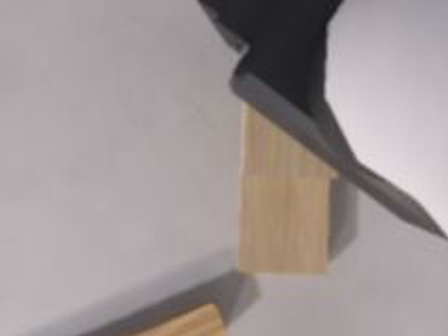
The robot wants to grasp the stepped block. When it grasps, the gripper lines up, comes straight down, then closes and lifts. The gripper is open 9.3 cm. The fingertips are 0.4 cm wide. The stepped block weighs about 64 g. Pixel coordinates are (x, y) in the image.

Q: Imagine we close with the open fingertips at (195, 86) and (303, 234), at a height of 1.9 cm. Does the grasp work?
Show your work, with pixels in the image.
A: Way in: clear.
The fingers overlap it by 2.1 cm from their tips.
They meet a corner or a slope.
That's too steep for friction to hold.
Answer: No
